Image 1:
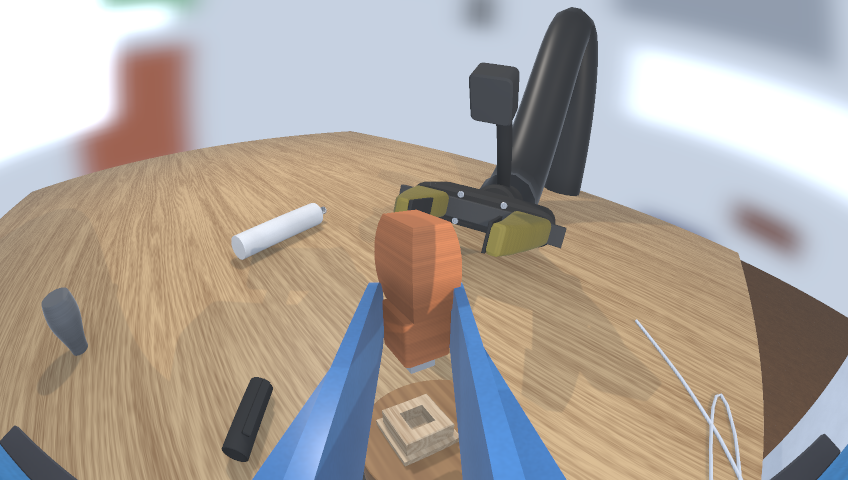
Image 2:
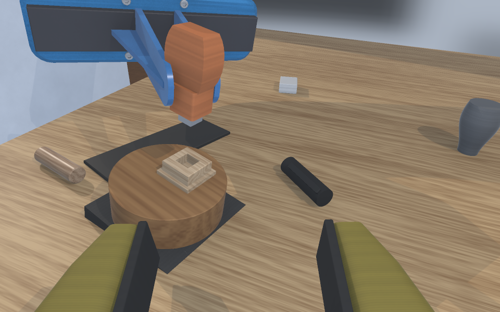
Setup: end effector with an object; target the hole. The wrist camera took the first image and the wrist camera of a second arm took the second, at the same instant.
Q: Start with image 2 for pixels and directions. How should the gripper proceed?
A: It's lined up and straight, so slide it straight in.
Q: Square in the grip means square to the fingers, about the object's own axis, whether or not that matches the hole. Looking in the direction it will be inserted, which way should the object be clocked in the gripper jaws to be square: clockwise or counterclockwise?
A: Clockwise
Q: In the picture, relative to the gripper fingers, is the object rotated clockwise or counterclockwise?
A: It's rotated counterclockwise.
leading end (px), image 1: [416, 362]
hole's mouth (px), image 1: [417, 417]
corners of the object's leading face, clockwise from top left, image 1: [398, 359], [421, 352], [434, 365], [411, 374]
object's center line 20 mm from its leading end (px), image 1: [415, 306]
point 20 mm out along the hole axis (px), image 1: [416, 375]
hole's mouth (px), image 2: [187, 160]
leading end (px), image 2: [190, 120]
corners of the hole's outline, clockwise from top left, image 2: [175, 160], [187, 153], [199, 160], [187, 168]
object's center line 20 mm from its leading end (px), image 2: [192, 83]
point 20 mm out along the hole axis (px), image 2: [189, 129]
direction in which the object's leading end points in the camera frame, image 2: [-0.16, 0.80, 0.58]
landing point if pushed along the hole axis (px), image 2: [187, 160]
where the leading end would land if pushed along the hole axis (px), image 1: [417, 417]
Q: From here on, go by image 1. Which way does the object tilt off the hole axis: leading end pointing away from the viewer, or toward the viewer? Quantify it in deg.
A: 0°
